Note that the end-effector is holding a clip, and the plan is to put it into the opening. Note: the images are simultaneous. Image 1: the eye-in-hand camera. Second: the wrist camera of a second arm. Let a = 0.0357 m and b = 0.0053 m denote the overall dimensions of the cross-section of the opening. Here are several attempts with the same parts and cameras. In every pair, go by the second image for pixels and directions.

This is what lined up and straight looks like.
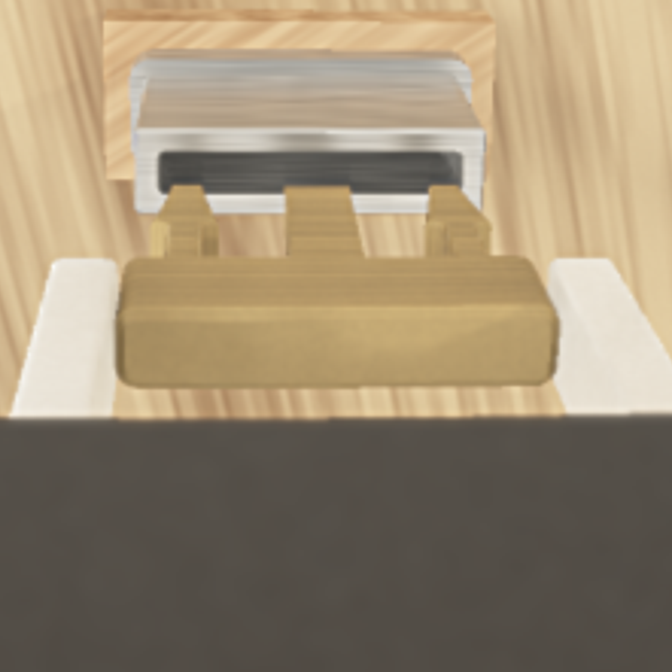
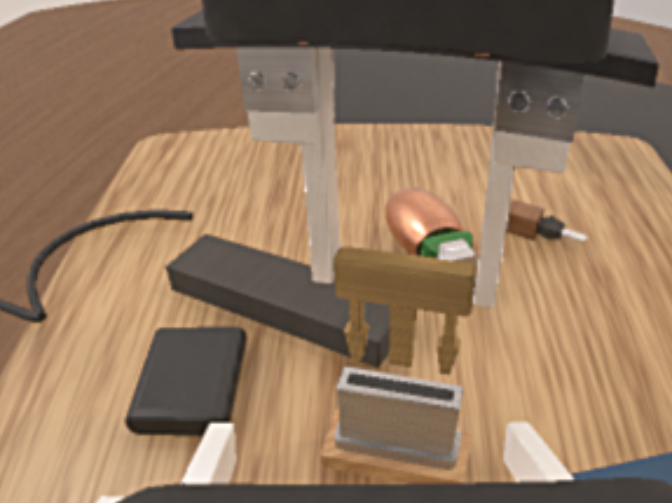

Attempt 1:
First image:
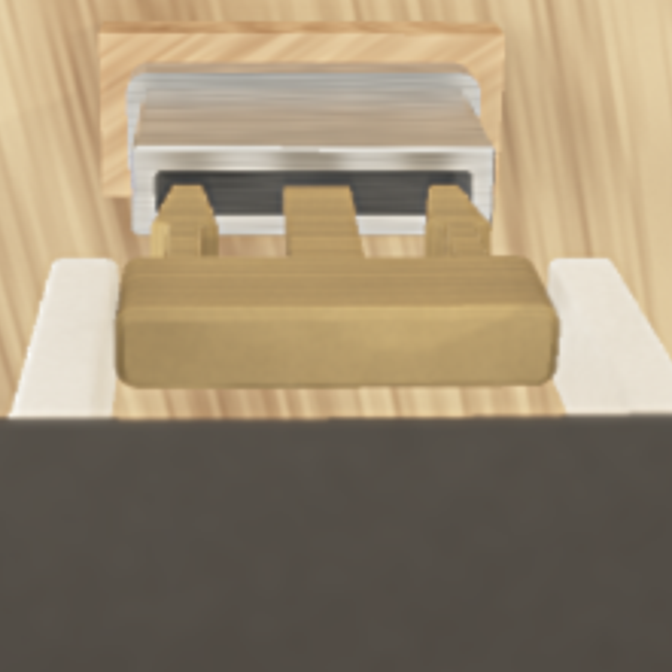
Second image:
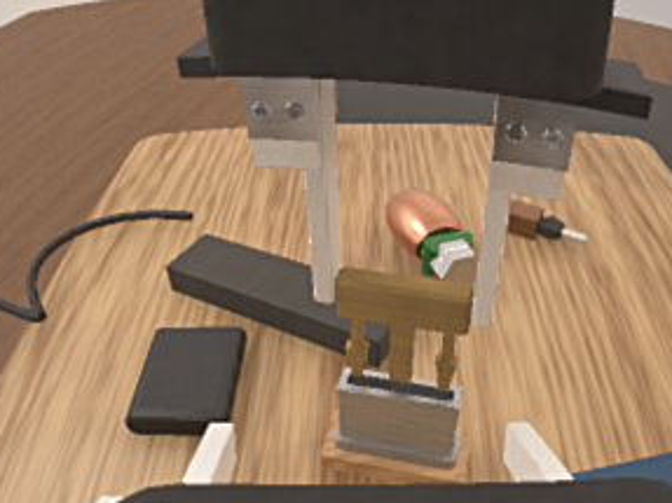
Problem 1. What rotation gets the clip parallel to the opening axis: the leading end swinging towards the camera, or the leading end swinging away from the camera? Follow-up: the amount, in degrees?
0.0°

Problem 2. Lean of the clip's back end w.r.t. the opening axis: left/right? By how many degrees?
0.0°

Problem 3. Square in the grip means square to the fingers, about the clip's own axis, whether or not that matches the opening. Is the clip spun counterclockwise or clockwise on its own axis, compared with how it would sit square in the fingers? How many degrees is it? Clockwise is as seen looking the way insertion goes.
0.0°

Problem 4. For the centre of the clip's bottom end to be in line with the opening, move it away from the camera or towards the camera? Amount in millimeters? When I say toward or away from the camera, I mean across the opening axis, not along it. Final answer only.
0.0 mm

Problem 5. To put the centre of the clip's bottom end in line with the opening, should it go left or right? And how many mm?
0.0 mm
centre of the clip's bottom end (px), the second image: x=400, y=377

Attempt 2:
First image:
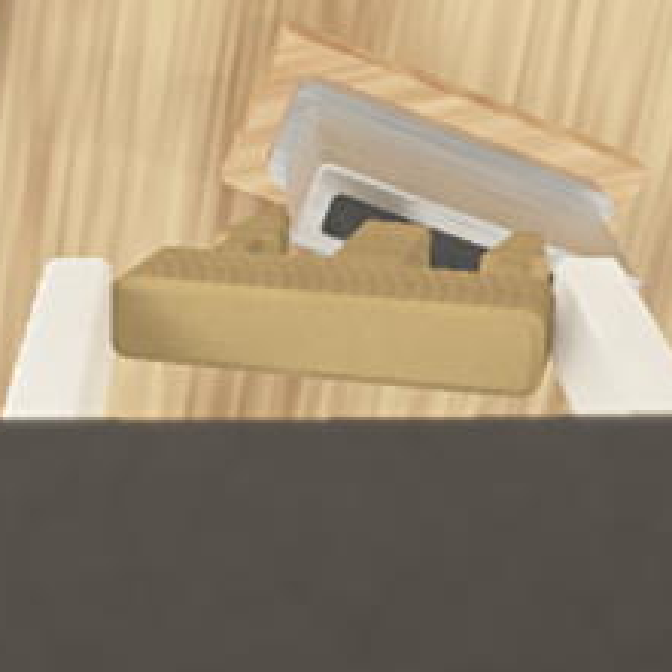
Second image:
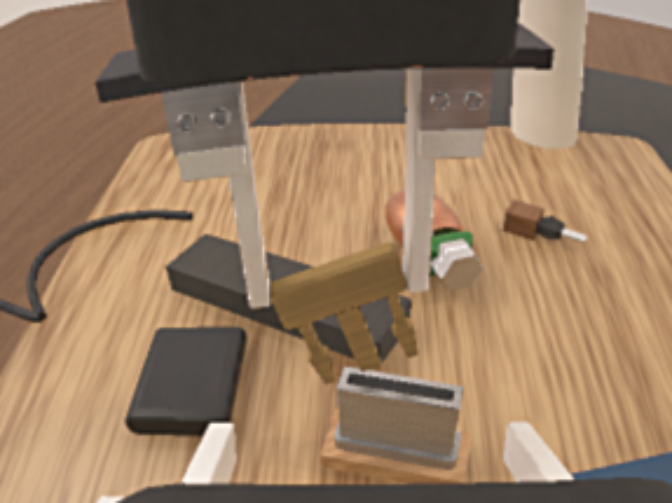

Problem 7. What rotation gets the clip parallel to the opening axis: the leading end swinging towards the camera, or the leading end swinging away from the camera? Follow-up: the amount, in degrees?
5.2° away

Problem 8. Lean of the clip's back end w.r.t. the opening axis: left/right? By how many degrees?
17.1° left

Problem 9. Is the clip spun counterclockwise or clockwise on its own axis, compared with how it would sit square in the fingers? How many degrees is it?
1.2° clockwise

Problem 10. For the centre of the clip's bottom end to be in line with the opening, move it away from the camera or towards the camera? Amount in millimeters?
3.4 mm towards

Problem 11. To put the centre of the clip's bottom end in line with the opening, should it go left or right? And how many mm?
9.8 mm right
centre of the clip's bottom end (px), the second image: x=370, y=365

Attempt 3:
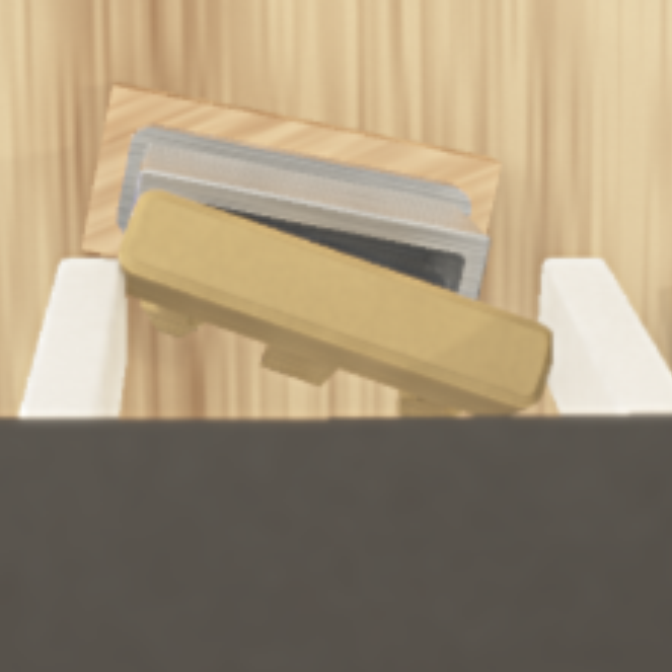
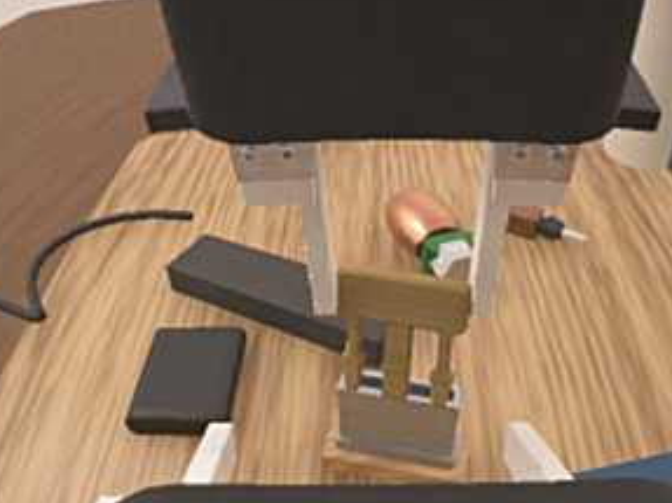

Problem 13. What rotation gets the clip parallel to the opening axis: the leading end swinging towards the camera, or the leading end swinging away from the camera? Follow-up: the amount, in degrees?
21.3° away

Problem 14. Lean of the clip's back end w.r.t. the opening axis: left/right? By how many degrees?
1.8° right

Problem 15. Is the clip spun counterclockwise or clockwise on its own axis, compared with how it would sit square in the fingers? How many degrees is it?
19.1° clockwise

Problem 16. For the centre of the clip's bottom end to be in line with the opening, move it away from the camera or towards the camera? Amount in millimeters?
10.8 mm away

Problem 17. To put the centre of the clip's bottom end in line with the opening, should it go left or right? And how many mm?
1.5 mm right
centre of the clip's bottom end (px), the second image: x=395, y=397

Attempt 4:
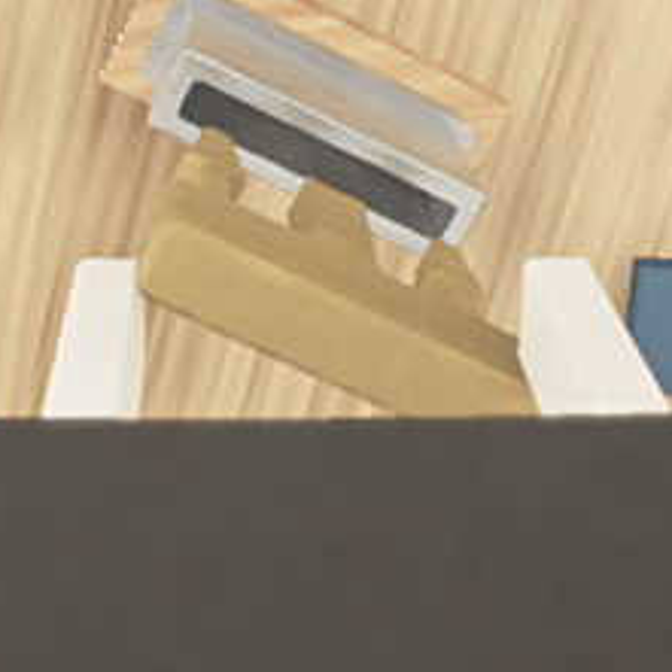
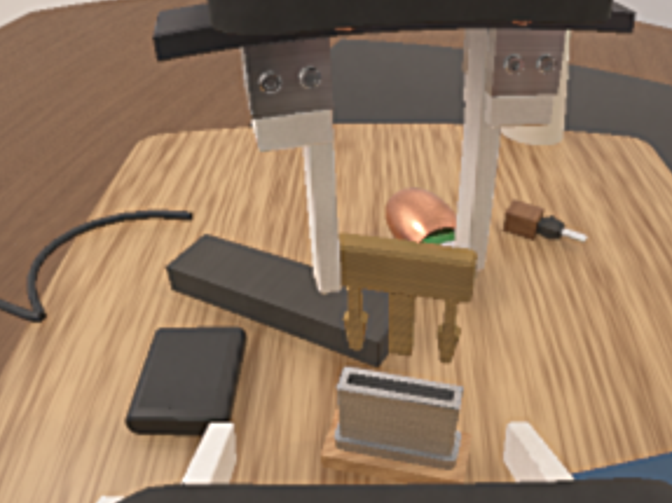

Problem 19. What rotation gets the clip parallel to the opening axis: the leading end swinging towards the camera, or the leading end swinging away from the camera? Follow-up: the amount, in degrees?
0.1° away

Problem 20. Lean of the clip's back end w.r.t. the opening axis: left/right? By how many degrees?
0.4° left

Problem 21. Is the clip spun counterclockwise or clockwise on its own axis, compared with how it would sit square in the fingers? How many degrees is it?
26.7° clockwise

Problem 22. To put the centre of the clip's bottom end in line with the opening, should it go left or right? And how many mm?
0.2 mm right
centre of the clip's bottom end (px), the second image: x=401, y=350

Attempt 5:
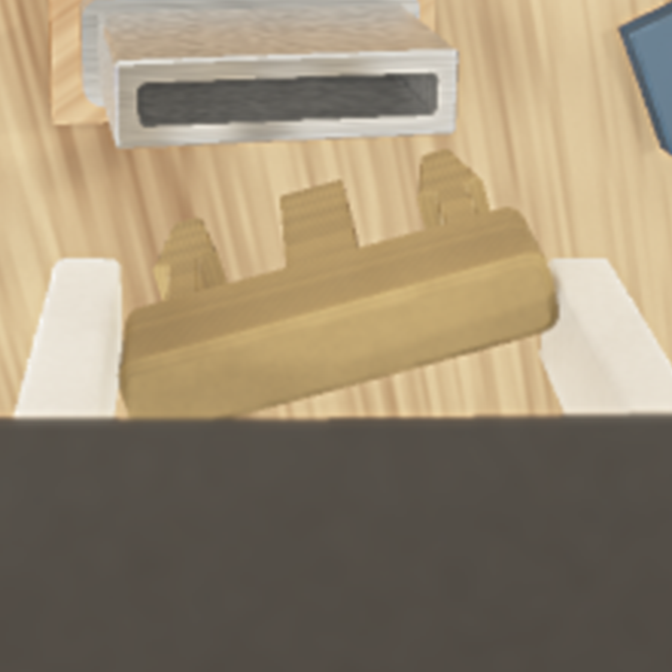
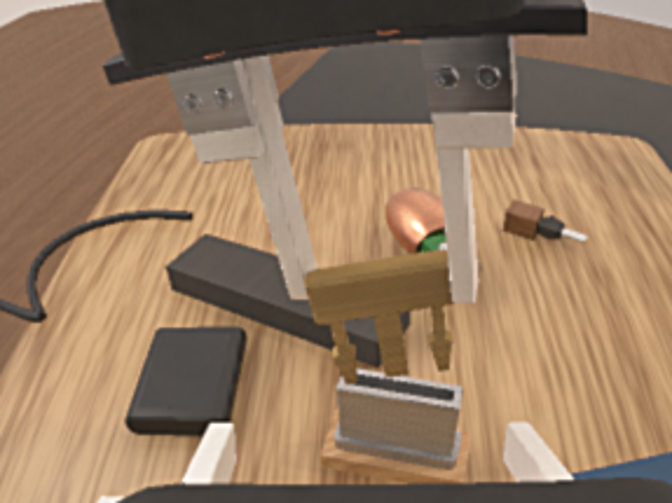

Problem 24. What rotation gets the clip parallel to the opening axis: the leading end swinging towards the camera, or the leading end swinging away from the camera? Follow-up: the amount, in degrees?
1.8° away

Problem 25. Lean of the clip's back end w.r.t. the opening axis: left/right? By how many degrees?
8.5° left

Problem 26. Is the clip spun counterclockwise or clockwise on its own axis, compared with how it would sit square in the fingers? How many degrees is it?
16.3° counterclockwise

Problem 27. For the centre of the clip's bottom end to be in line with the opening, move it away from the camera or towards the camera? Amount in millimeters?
7.8 mm away

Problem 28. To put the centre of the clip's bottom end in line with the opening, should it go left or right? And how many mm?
1.3 mm right
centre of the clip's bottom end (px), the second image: x=396, y=372
